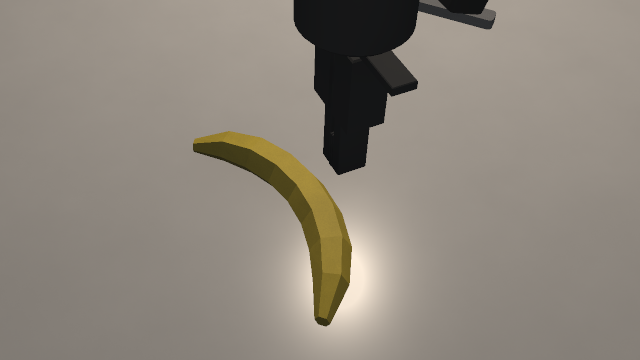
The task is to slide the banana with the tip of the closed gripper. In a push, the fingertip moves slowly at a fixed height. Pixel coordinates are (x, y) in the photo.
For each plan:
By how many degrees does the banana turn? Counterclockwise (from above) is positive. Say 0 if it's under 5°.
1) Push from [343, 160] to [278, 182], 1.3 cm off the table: 20
